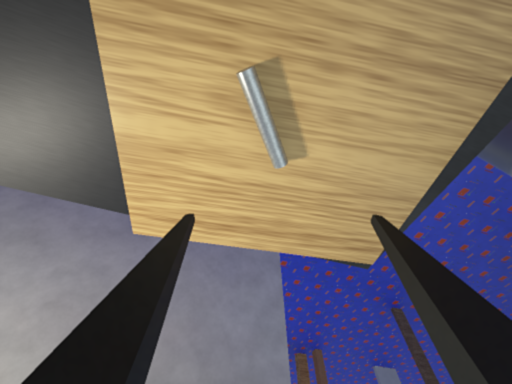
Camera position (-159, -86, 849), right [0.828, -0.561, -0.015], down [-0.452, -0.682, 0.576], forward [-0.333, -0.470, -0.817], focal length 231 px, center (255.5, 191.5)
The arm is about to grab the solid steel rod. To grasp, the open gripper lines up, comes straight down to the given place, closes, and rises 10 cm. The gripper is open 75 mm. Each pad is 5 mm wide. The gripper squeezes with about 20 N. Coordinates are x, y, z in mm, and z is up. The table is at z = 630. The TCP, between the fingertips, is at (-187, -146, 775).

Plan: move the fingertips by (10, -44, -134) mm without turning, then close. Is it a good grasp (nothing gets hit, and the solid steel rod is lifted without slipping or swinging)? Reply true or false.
false

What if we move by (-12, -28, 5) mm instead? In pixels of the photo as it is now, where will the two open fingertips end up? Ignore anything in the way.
(214, 270) and (370, 272)

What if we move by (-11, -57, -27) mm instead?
(250, 250) and (365, 252)

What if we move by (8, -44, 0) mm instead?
(266, 265) and (415, 266)

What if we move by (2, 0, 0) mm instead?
(198, 214) and (376, 215)

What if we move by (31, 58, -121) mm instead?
(210, 29) and (319, 29)

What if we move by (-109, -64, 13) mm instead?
(134, 358) and (246, 359)

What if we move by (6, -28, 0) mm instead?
(244, 248) and (404, 249)
